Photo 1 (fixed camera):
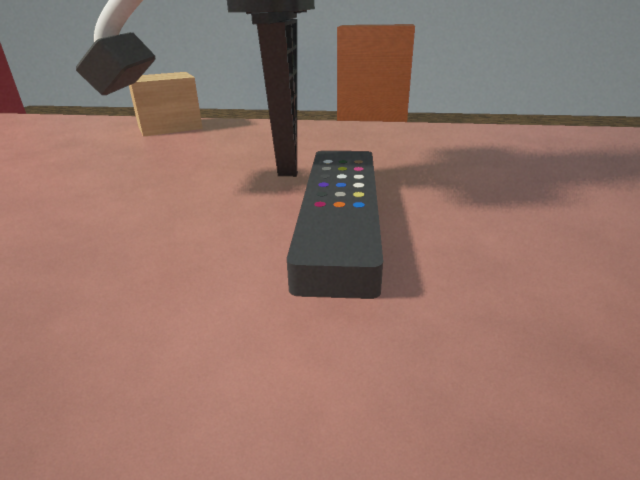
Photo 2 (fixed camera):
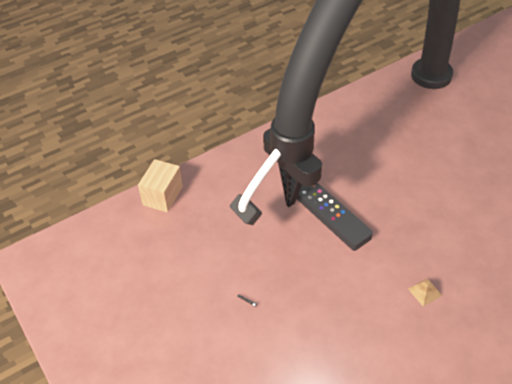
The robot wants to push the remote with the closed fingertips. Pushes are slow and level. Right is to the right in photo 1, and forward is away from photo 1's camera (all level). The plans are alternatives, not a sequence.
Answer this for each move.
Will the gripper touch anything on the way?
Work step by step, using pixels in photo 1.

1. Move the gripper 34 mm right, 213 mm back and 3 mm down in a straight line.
Path of the gripper's tip: [287, 175] to [341, 389]
Height above the table: 7 mm to 5 mm
After 58 mm, a finger hits the remote at [305, 190].
Answer: Yes

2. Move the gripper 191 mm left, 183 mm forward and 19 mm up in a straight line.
Path of the gripper's tip: [287, 175] to [135, 106]
Height above the table: 7 mm to 26 mm
After 210 mm, a finger hits the block at [149, 81].
Answer: Yes

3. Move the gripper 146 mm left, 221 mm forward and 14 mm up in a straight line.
Path of the gripper's tip: [287, 175] to [182, 103]
Height above the table: 7 mm to 21 mm
After 198 mm, a finger hits the block at [193, 77].
Answer: Yes
